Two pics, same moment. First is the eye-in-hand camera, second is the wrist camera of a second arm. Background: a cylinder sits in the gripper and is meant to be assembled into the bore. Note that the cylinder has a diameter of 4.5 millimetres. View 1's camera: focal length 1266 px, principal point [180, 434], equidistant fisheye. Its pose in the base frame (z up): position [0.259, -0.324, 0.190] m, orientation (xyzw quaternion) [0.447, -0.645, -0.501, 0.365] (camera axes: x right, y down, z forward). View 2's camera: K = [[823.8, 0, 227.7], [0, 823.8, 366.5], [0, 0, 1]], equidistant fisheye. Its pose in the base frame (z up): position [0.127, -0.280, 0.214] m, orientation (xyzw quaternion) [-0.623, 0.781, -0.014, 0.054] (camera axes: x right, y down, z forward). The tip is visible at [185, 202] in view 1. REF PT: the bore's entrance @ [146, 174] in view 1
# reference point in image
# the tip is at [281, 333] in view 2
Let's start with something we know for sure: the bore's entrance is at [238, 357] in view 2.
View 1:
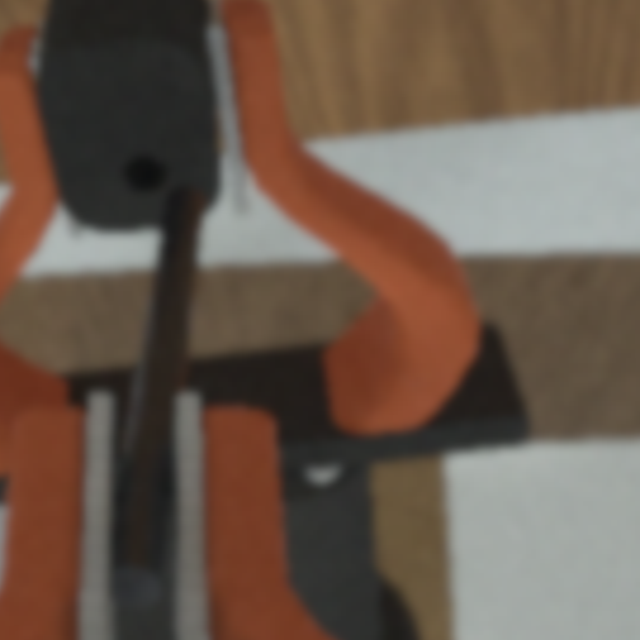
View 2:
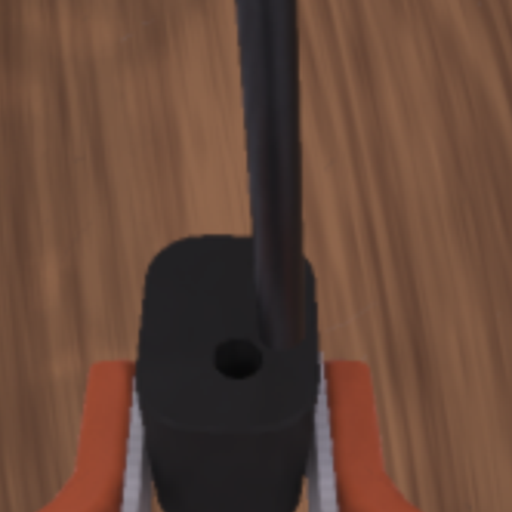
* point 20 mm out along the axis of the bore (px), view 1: [145, 292]
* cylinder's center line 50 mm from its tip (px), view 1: [141, 519]
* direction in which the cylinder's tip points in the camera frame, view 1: [0.07, -0.64, 0.76]
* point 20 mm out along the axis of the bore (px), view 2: [239, 224]
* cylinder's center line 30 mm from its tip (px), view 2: [269, 54]
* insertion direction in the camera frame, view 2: [0.01, 0.55, 0.83]
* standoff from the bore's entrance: 0.005 m
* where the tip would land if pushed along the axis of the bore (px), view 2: [279, 363]
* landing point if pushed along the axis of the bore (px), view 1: [184, 174]
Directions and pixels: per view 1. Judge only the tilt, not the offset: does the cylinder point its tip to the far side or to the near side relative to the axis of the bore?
far side
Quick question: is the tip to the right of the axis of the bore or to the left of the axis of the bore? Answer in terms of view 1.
right
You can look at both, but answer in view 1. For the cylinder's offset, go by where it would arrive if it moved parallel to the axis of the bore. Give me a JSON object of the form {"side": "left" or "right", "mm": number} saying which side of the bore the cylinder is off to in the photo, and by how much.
{"side": "right", "mm": 4}
